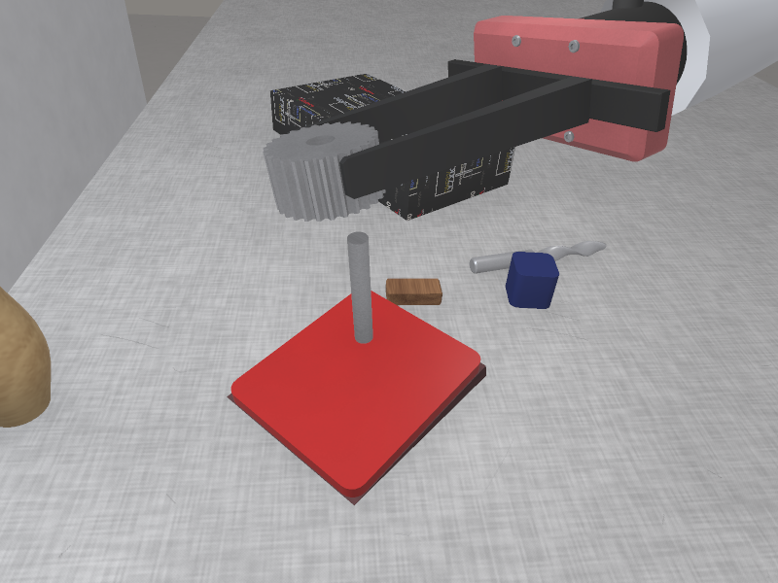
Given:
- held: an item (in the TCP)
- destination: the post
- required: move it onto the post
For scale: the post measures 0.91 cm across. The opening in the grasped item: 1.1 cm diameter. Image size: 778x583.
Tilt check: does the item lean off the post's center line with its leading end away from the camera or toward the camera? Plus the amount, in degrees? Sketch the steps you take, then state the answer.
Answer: If it were straight, the item would be seen about 58° from end-on
It's seen about 68° from end-on
Its tail end leans 68 - 58 = 10° away from the camera, so its leading end points toward the camera
Answer: Toward, 10°
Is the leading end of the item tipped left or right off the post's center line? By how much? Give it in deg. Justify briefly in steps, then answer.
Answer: Leading end at [331, 196]
20 mm back along its center line: [321, 147]
If it were straight, that would be at [326, 150]
The difference has a component of 4.9 px left
At about 2.69 px/mm, that's 4.9 / 2.69 = 1.8 mm
Its tail end leans asin(1.8 / 20) = 5° that way, so its leading end points right
Answer: Right, 5°
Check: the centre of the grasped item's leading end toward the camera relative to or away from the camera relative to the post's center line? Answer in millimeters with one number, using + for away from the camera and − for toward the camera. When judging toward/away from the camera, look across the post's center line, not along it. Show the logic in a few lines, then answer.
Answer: Leading end at [331, 196], post at [357, 238]
Gap along the axis ≈ 21.3 mm
Pushed straight on, it lands at [335, 240]
Its miss has a component of 0.7 px toward the camera
Scale that way ≈ 1.42 px/mm
Offset = 0.7 / 1.42 = 0.5 mm
Answer: -0.5
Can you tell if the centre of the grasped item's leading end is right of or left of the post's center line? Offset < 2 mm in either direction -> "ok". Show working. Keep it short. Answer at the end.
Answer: Leading end at [331, 196], post at [357, 238]
Gap along the axis ≈ 21.3 mm
Pushed straight on, it lands at [335, 240]
Its miss has a component of 22.3 px left
Scale that way ≈ 2.38 px/mm
Offset = 22.3 / 2.38 = 9.4 mm
Answer: Left
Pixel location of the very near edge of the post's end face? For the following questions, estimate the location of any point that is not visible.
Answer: [358, 244]
